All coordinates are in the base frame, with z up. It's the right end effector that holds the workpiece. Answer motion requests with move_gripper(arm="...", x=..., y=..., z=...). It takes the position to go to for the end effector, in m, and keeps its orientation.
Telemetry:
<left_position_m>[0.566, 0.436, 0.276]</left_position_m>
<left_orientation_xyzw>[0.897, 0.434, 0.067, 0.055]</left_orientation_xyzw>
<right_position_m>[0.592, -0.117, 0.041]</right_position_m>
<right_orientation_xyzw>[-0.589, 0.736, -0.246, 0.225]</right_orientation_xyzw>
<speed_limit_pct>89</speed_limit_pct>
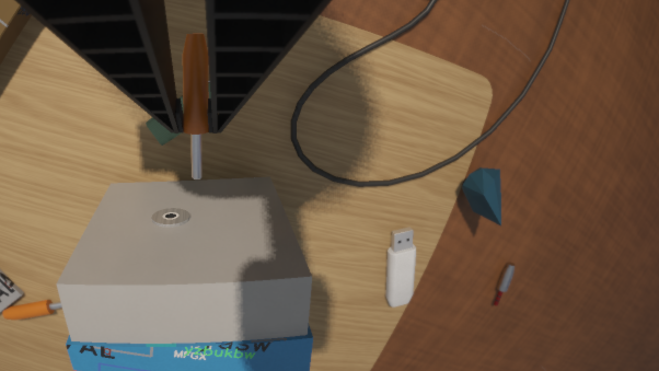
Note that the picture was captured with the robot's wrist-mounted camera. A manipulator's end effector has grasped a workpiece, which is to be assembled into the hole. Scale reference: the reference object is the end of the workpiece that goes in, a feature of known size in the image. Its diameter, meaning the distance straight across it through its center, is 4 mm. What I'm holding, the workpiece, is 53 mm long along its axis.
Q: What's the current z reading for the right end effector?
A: 0.041
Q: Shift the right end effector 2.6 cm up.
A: move_gripper(arm="right", x=0.592, y=-0.117, z=0.067)
